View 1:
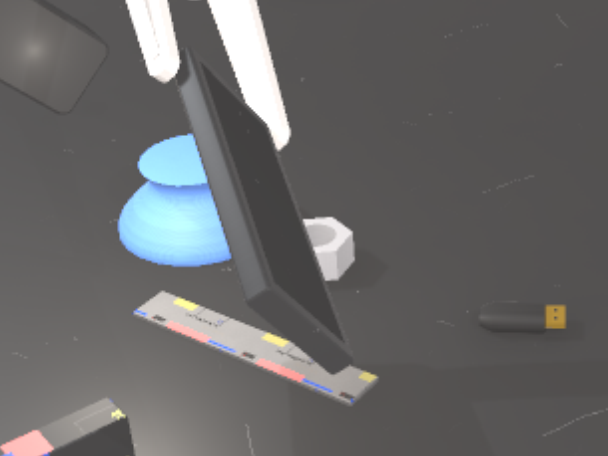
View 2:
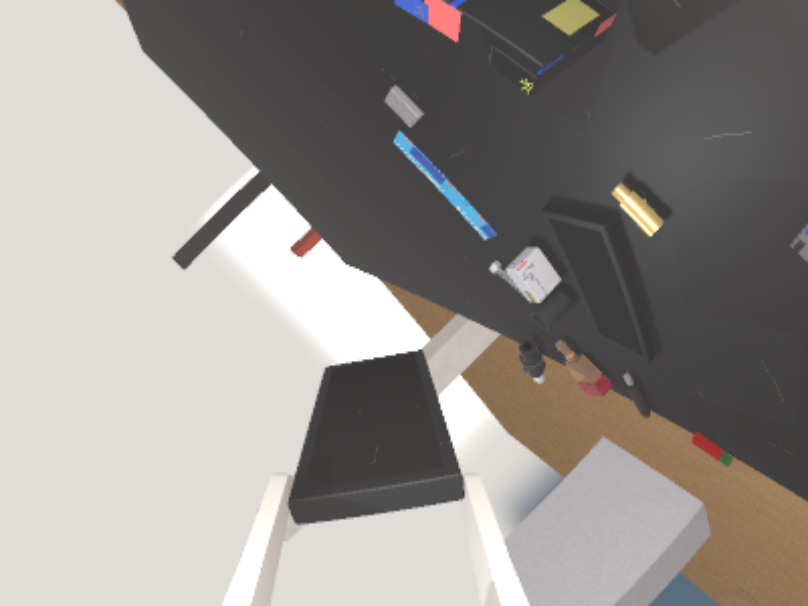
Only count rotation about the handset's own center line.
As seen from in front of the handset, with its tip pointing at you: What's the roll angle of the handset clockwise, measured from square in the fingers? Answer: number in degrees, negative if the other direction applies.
+10.8

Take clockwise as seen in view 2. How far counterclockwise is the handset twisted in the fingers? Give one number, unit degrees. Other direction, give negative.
+10.8

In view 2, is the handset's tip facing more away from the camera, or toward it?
away

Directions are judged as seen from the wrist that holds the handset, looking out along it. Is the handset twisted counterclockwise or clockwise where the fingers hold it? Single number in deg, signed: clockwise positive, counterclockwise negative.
-10.8

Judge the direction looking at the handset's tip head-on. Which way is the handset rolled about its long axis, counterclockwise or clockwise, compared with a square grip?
clockwise
